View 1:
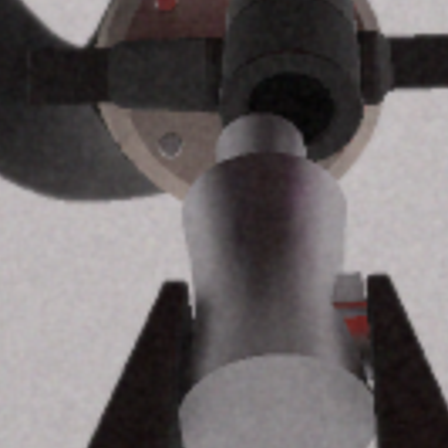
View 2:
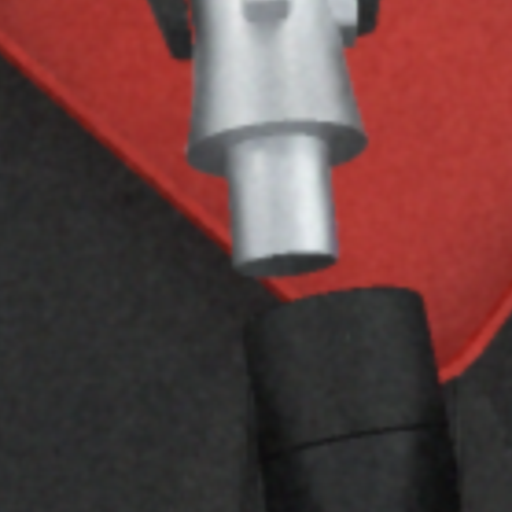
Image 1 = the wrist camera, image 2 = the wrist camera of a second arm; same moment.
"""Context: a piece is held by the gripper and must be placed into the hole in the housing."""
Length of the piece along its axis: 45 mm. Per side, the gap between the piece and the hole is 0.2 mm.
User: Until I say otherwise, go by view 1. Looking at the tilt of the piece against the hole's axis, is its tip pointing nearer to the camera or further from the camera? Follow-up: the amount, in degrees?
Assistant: nearer, 1°
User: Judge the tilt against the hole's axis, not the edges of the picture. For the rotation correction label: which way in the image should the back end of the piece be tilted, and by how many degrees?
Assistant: Left, 4°
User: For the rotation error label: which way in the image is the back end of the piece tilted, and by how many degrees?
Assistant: Right, 4°
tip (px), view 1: [259, 145]
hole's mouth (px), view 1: [290, 110]
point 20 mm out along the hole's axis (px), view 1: [290, 206]
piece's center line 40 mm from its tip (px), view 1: [275, 382]
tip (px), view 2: [286, 265]
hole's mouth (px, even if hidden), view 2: [332, 311]
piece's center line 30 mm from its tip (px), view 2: [267, 30]
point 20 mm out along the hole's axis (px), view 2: [305, 150]
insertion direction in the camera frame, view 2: [0.17, 0.88, -0.44]
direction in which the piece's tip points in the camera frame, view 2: [0.10, 0.90, -0.42]
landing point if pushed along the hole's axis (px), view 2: [294, 315]
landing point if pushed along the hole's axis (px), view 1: [260, 119]
